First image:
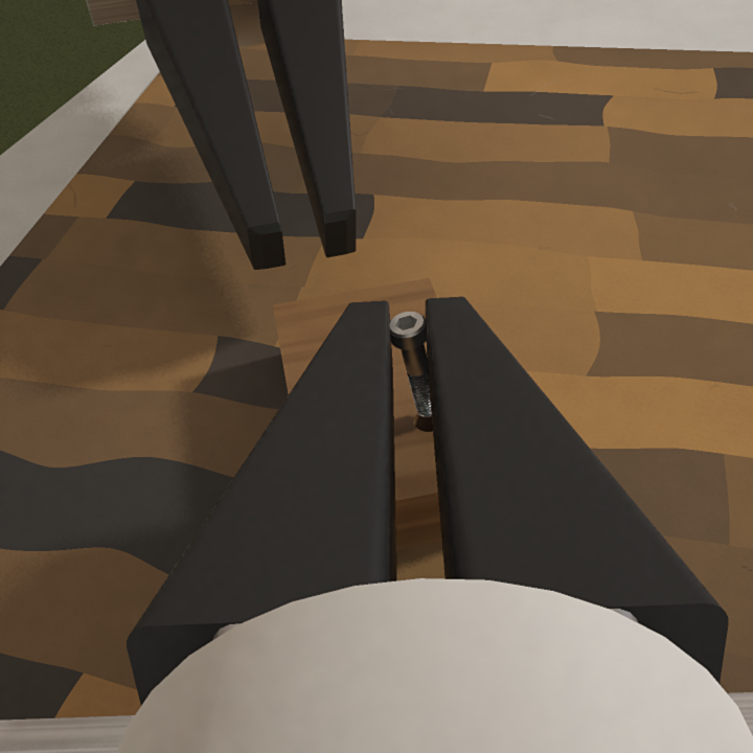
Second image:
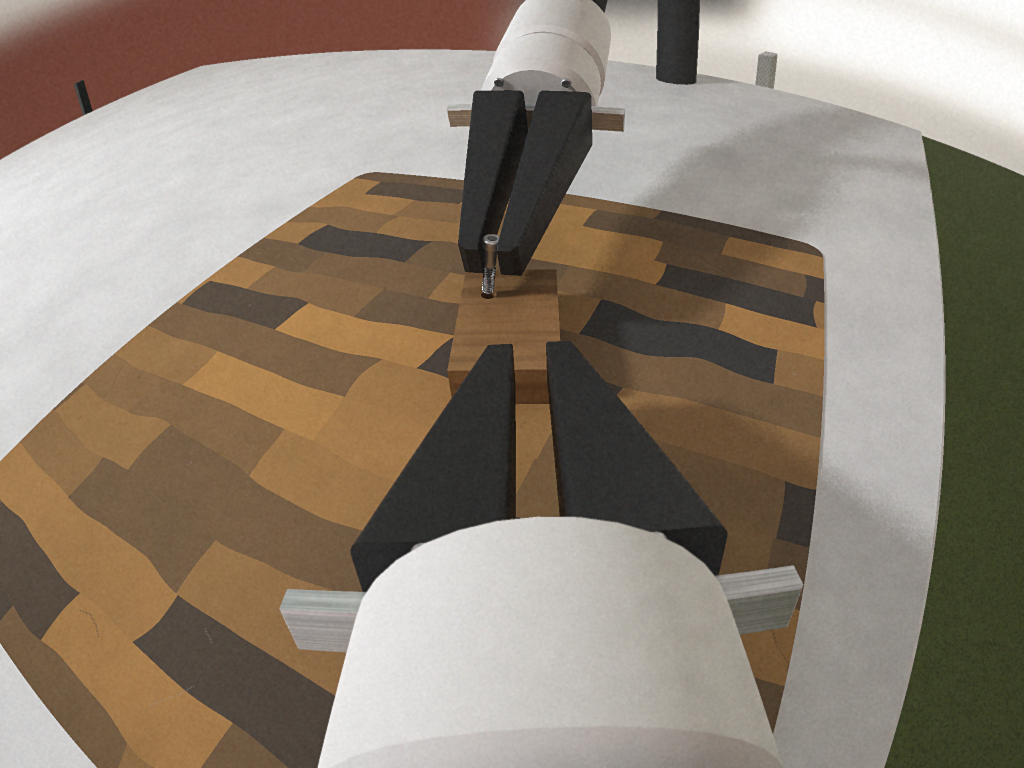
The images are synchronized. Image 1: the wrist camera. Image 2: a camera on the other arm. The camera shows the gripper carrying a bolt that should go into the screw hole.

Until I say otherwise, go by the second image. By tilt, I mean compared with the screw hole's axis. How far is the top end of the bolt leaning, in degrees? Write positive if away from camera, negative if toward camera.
-3°
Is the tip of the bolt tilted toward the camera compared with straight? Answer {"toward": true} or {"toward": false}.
{"toward": false}
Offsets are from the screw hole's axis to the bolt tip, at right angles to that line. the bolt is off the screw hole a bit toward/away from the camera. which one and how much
toward, 1 mm
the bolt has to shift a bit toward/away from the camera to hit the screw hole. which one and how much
away, 1 mm
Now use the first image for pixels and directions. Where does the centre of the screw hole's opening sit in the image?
(428, 420)
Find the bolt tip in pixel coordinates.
(427, 409)
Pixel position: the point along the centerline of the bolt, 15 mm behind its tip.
(415, 359)
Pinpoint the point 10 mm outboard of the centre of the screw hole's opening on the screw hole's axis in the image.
(427, 388)
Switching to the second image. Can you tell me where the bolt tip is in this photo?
(487, 290)
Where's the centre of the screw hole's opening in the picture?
(488, 294)
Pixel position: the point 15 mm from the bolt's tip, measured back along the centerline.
(490, 260)
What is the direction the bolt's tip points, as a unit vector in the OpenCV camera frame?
[-0.09, 0.71, 0.70]
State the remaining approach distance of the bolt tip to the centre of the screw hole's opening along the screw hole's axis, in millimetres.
3 mm
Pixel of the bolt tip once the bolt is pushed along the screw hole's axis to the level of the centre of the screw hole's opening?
(488, 295)
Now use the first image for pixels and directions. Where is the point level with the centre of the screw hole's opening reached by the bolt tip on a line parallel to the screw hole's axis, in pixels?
(428, 417)
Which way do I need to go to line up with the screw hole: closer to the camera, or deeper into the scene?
Closer to the camera.
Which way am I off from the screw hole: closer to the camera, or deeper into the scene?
Deeper into the scene.
